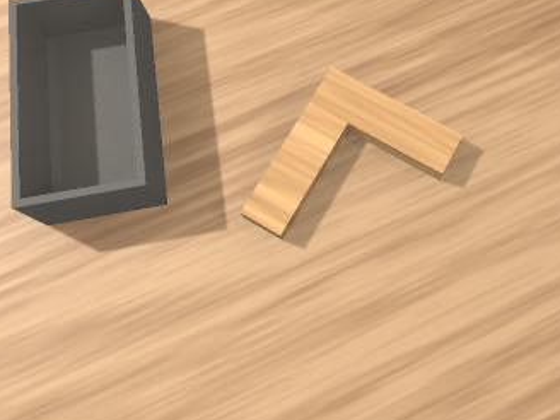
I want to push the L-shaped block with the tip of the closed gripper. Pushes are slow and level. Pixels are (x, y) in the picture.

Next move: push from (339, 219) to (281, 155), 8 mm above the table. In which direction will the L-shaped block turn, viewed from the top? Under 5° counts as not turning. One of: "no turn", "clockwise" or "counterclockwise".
clockwise
